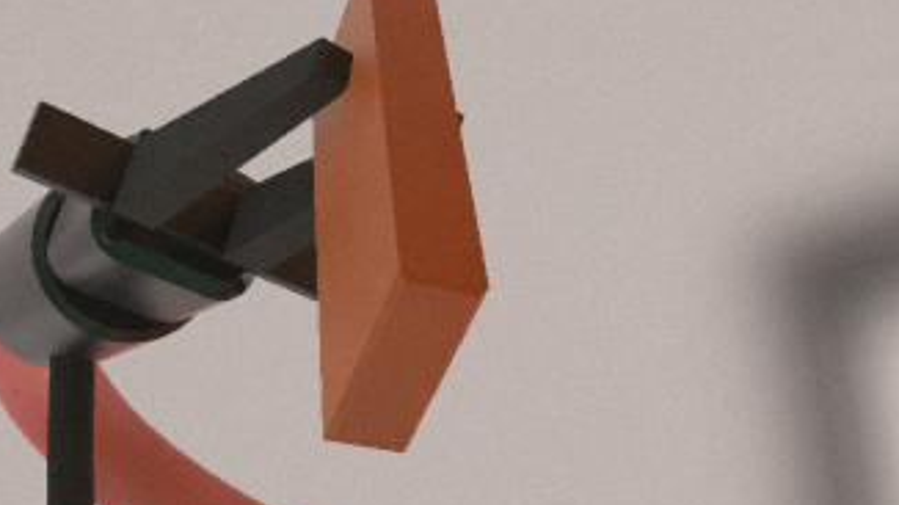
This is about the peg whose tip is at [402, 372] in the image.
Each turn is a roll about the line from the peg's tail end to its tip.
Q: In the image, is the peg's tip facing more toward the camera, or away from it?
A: Toward
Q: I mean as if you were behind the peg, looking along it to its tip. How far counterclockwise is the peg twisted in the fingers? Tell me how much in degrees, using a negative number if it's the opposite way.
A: -14
